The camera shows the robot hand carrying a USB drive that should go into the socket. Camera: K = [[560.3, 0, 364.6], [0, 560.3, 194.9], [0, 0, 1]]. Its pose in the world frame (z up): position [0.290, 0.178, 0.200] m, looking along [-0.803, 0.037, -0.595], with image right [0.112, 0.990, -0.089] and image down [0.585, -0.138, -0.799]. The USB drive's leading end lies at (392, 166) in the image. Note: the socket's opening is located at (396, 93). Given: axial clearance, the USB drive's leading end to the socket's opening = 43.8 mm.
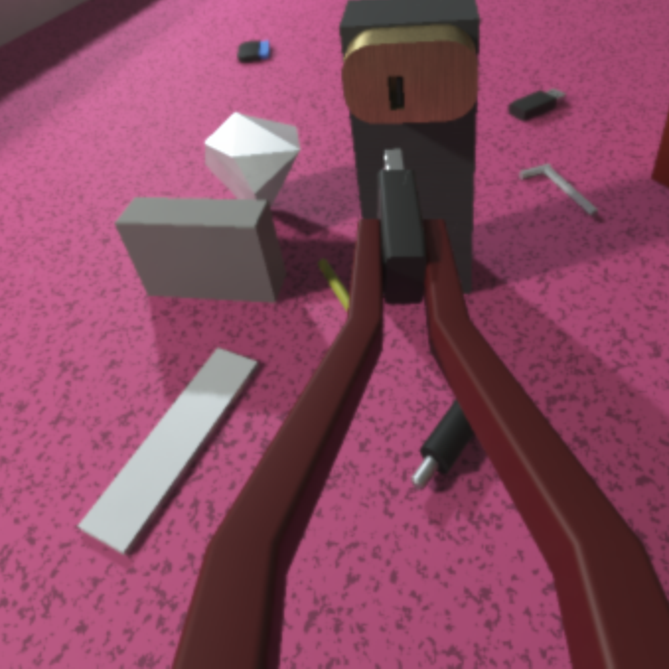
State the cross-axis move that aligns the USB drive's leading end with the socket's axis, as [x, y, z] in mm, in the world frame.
[-0.1, -0.6, 0.5]
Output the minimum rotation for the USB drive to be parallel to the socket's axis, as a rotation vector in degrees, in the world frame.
[-1, -3, -6]
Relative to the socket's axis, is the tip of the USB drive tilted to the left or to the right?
Left
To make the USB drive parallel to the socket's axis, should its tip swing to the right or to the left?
Right
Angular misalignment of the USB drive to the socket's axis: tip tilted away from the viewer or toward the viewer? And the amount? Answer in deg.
2° toward
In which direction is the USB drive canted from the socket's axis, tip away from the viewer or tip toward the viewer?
Toward
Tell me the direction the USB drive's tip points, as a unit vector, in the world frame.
[-0.99, 0.09, 0.05]
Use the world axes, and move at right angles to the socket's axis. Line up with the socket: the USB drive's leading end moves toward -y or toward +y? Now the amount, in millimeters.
0.6 mm -y
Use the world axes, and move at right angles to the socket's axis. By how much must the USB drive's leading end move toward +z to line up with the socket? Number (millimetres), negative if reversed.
0.5
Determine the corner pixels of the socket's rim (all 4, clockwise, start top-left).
(387, 76), (403, 75), (404, 109), (389, 110)
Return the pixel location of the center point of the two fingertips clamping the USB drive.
(400, 236)
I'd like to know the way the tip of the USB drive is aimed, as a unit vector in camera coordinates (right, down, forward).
[-0.03, -0.63, 0.77]
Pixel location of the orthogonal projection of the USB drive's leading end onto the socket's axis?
(390, 165)
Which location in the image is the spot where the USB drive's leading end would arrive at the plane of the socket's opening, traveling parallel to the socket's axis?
(398, 94)
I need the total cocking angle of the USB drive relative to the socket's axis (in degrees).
7
